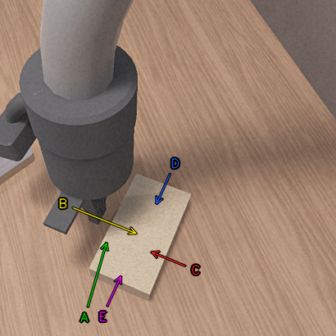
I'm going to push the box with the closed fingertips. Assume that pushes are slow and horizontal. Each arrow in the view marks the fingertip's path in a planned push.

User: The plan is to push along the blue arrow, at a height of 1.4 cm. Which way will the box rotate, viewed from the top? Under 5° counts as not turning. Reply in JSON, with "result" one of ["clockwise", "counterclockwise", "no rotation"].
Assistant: {"result": "no rotation"}
